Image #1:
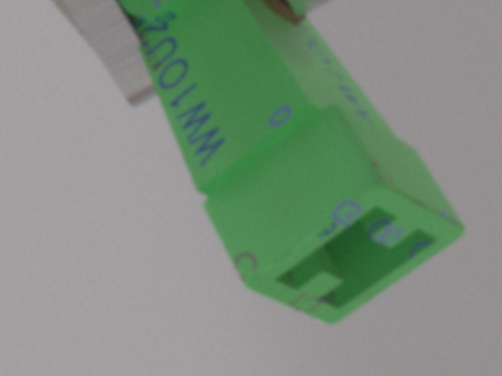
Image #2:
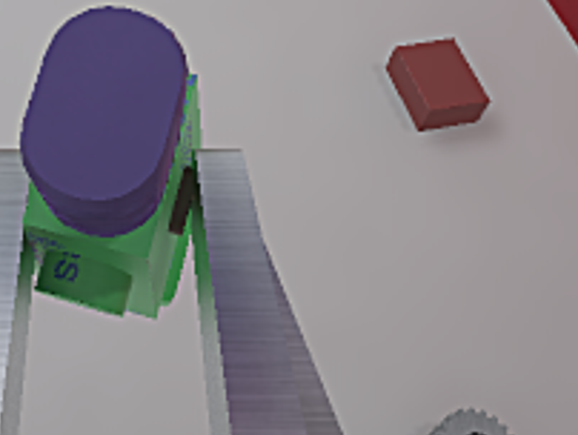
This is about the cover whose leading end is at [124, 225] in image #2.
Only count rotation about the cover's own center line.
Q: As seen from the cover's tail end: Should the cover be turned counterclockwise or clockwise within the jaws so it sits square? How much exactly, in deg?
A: Counterclockwise, 16°

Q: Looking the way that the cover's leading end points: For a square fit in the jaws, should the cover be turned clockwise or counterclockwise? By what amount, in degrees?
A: Counterclockwise, 16°

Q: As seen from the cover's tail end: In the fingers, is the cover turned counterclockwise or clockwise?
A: Clockwise

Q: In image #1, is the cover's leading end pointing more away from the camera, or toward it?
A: Toward

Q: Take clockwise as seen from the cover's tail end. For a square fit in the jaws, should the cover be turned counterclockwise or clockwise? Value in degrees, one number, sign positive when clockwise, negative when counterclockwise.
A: -16
